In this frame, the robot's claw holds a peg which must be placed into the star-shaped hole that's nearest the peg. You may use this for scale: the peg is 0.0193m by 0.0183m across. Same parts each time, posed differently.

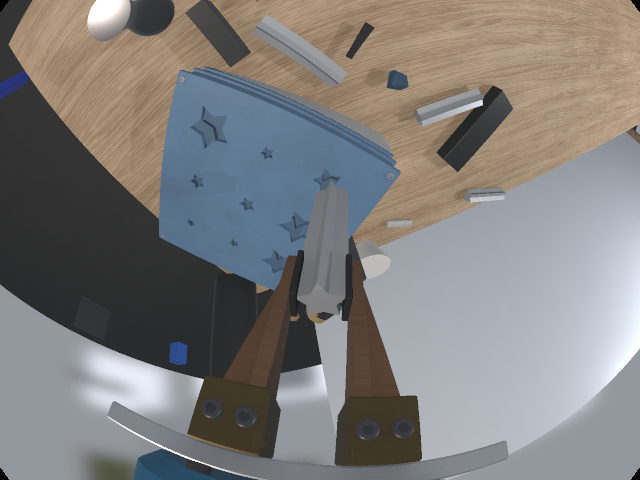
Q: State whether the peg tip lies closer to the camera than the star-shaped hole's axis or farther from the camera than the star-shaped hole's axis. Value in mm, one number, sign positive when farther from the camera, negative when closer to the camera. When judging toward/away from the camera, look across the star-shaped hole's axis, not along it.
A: -5.5
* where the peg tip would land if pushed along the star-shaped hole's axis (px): [335, 177]

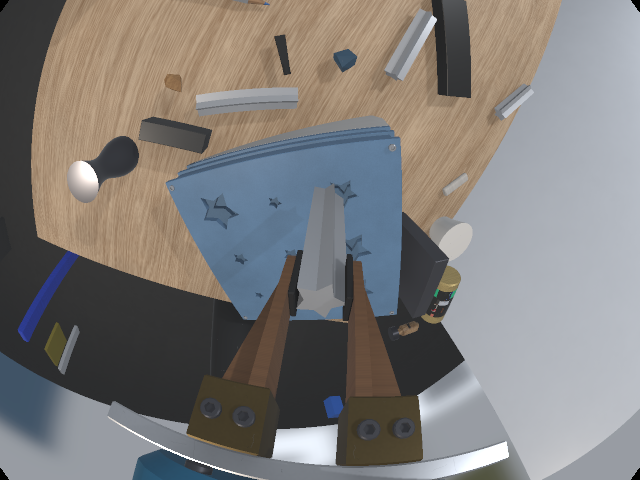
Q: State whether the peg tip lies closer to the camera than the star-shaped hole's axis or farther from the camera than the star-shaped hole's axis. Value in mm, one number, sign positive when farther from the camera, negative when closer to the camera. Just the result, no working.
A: -3.4
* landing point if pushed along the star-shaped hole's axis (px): [328, 188]

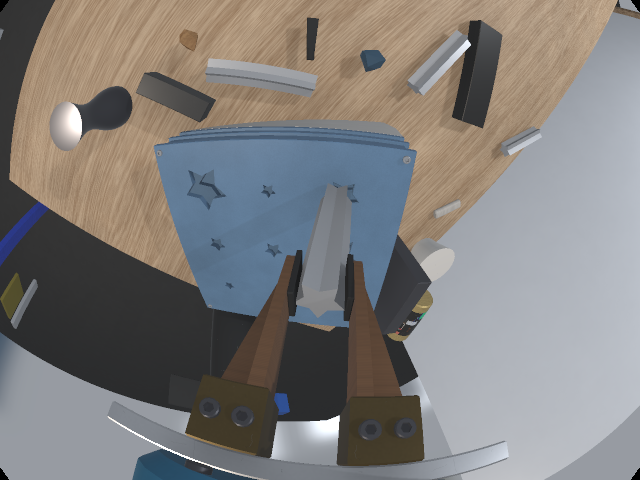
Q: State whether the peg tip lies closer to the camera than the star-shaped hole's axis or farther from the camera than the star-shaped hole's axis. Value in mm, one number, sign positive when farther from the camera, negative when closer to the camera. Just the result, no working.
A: -0.5
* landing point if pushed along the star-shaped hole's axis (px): [336, 195]

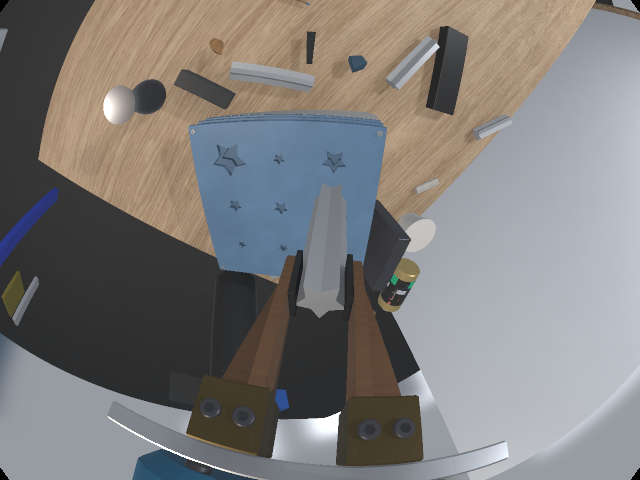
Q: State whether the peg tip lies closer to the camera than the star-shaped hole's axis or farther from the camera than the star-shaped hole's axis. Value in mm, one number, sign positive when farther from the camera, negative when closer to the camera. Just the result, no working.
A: 0.0
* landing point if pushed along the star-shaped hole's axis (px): [334, 162]

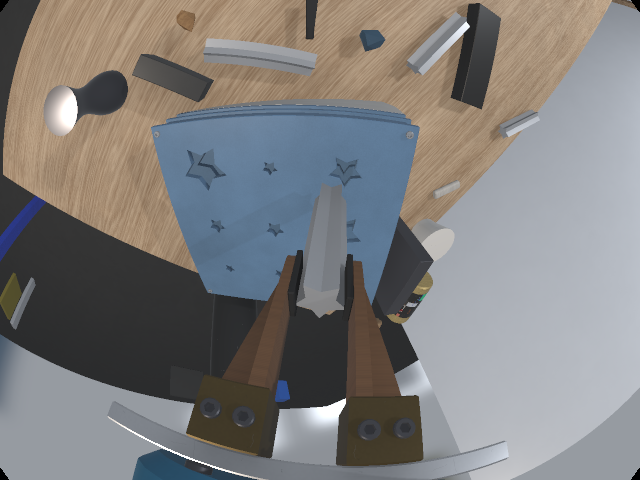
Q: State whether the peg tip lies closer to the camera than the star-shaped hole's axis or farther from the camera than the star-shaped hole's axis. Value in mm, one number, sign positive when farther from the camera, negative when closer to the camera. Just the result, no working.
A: 12.6
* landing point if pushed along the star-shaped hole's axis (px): [331, 189]

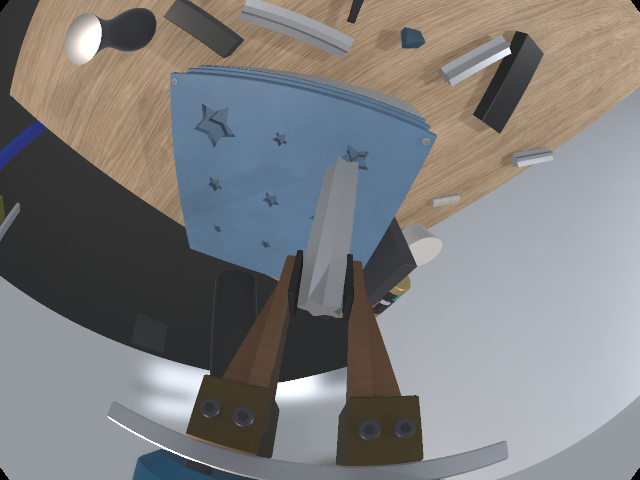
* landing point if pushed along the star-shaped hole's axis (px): [346, 159]

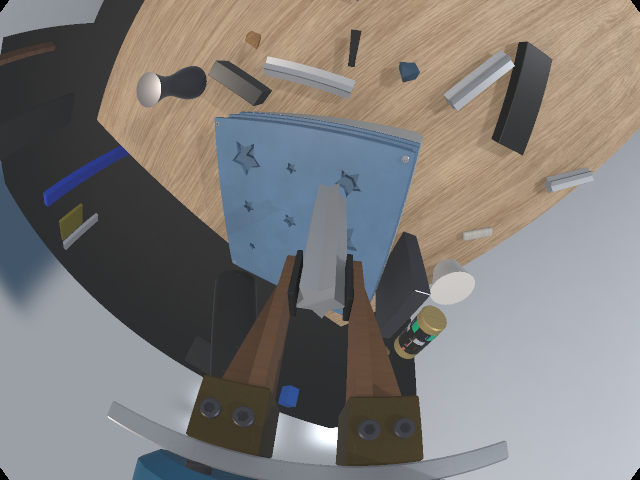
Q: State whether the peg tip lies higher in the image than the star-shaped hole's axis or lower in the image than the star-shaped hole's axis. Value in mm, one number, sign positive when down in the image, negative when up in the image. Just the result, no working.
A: -1.5
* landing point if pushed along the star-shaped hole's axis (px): [346, 181]

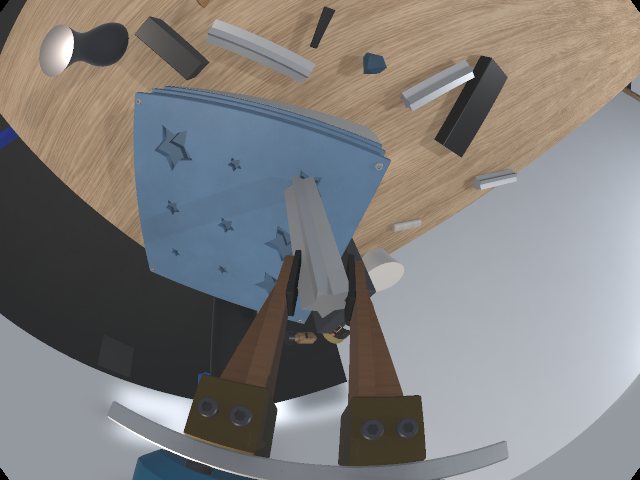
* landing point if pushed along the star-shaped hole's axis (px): [301, 185]
